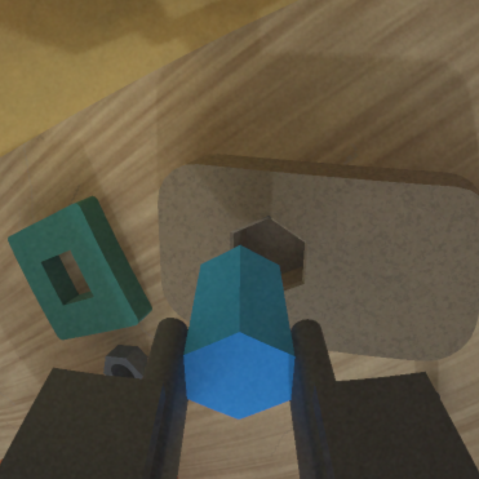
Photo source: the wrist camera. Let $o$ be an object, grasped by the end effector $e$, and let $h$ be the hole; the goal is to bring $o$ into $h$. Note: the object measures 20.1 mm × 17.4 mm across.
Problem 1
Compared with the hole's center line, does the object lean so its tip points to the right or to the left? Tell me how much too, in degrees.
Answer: 19° left

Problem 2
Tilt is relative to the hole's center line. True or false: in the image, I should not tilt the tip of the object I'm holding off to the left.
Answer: True

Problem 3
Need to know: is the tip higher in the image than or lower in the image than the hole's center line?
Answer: Lower

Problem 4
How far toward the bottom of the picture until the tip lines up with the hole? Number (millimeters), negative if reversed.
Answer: -2

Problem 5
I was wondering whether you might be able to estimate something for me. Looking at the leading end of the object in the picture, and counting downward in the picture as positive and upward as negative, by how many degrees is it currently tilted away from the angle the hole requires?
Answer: -2°

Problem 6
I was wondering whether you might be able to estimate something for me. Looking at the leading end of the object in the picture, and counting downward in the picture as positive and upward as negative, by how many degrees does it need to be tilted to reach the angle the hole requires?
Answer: +2°
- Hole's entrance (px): (267,258)
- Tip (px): (239,284)
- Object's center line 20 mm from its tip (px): (239,337)
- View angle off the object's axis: 30°
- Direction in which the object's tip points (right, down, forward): [-0.02, -0.17, 0.98]
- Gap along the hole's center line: 11 mm
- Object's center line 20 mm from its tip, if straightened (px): (204,330)
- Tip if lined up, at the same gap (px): (252,278)
